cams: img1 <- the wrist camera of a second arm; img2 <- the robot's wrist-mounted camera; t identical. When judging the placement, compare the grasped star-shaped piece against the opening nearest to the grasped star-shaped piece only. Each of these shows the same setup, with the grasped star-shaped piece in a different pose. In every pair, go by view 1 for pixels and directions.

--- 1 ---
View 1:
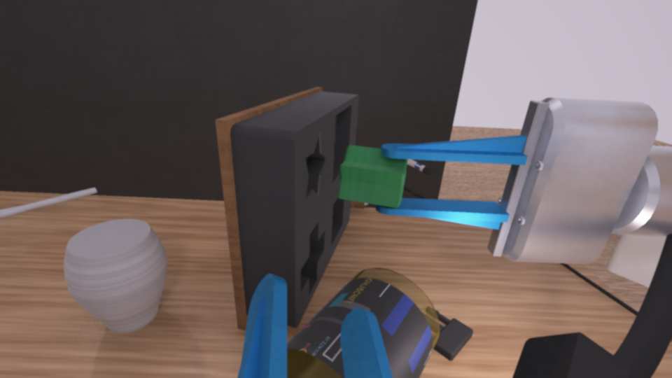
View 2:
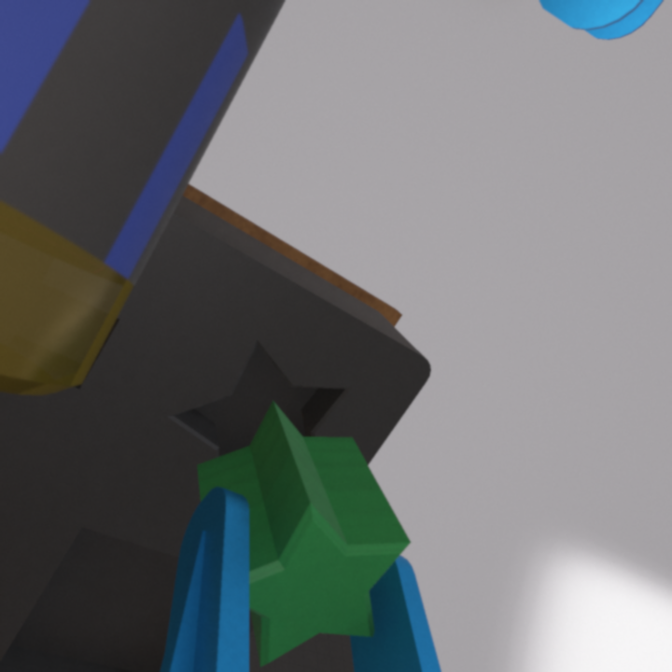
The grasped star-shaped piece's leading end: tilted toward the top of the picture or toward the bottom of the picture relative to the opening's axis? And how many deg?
0.0°
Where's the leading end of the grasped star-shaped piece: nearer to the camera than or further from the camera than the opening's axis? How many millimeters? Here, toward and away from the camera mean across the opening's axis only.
0.0 mm
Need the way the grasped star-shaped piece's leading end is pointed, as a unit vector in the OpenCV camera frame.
[-0.96, -0.15, 0.23]

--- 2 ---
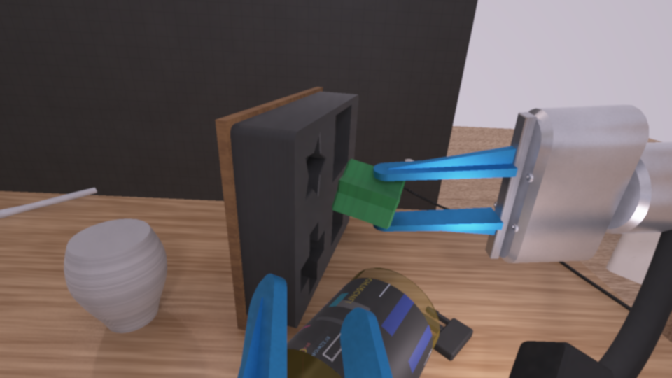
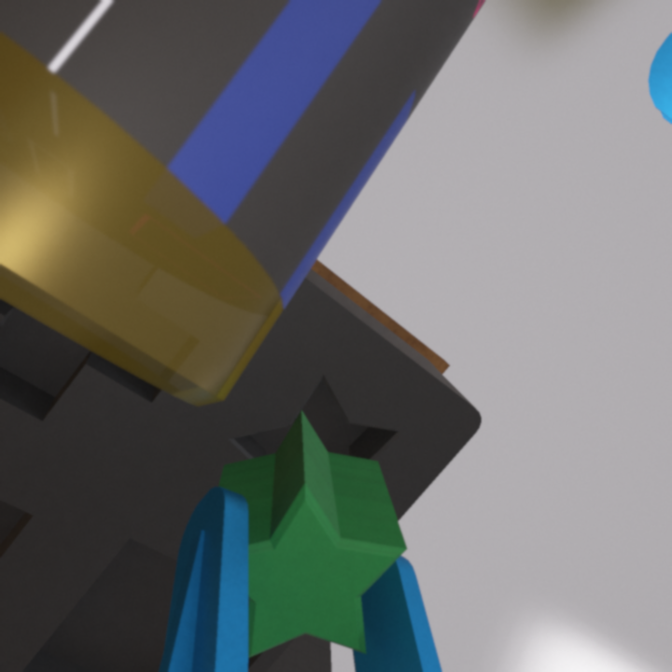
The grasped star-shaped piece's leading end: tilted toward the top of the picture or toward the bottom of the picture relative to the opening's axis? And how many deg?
Up, 10.1°
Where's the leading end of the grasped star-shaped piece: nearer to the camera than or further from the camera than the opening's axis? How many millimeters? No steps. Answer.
Further, 3.7 mm
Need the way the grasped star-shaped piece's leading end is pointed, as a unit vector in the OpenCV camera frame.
[-0.94, -0.32, 0.15]

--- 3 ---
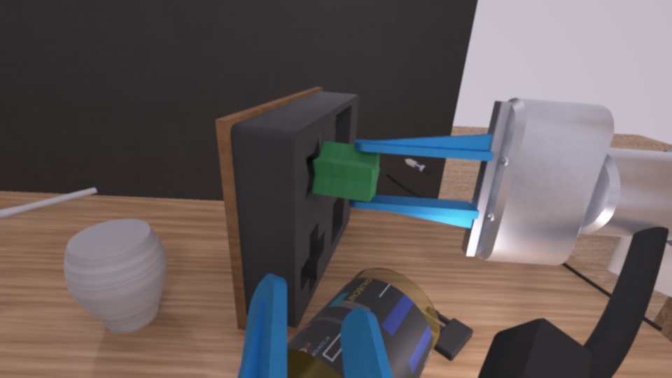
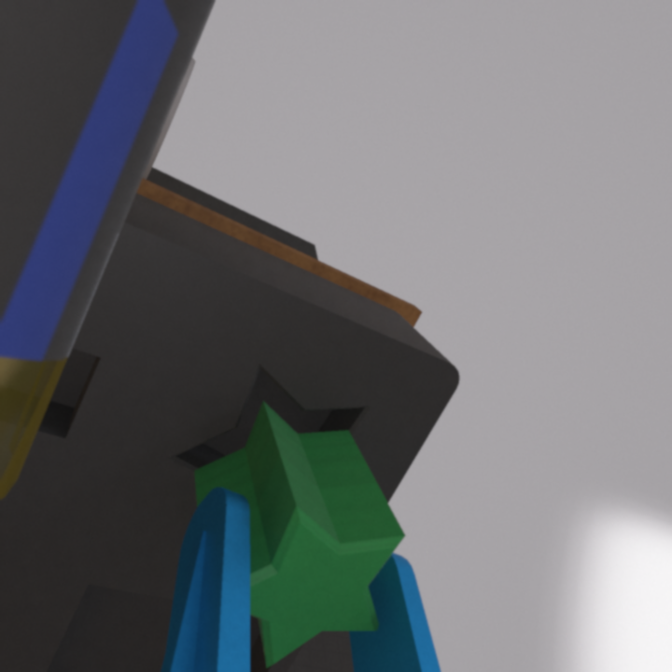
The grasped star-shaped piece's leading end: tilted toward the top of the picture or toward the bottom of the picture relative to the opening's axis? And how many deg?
0.0°
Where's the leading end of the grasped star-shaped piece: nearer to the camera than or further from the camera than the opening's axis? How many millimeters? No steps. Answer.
Further, 1.4 mm
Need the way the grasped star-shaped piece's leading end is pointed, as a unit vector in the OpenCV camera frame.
[-0.96, -0.15, 0.22]

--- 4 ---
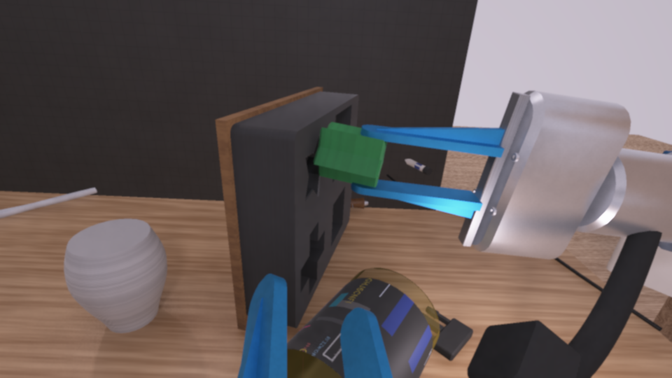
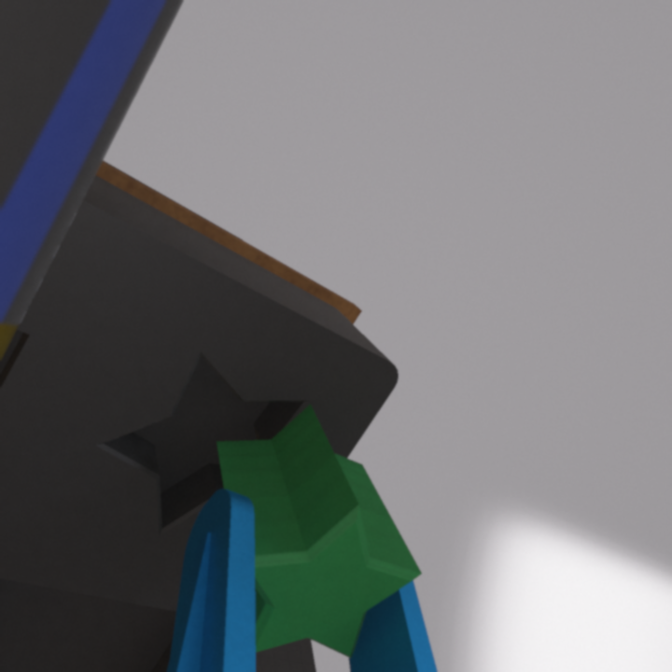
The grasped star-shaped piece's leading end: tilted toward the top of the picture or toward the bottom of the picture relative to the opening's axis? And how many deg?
Up, 4.9°
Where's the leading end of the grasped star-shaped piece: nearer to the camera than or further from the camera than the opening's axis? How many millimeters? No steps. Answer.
Nearer, 8.0 mm
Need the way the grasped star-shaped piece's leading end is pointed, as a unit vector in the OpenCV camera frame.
[-0.96, -0.23, 0.16]

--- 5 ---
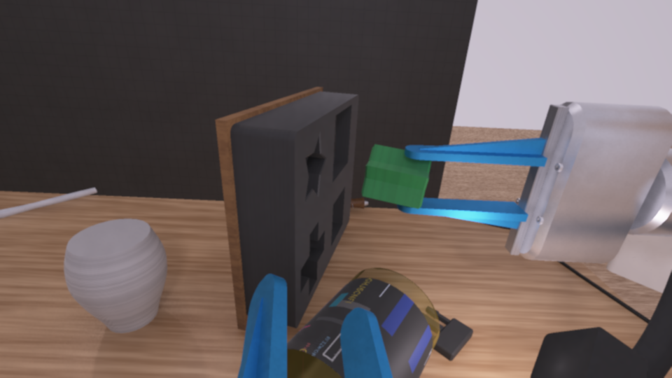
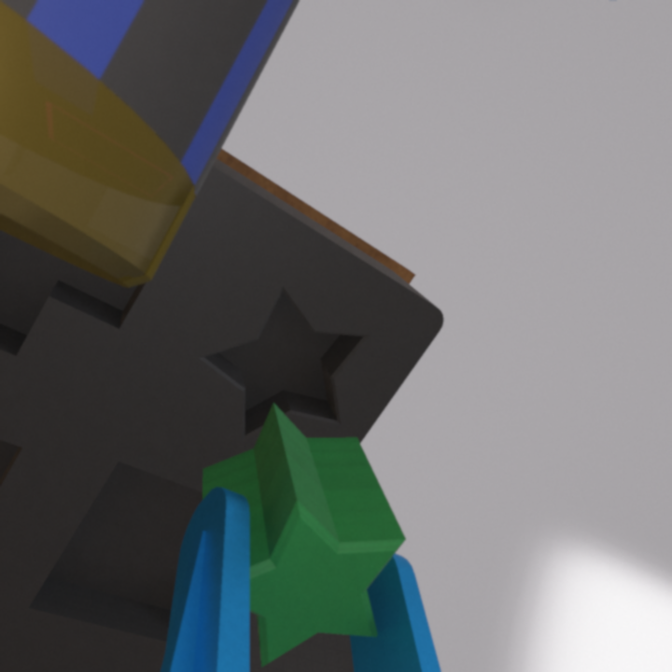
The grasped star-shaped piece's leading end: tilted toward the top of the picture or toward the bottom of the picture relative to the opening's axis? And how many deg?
Up, 4.0°
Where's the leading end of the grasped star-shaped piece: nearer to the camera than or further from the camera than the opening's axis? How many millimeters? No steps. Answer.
Further, 10.6 mm
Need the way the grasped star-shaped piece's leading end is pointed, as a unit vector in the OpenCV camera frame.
[-0.95, -0.22, 0.21]
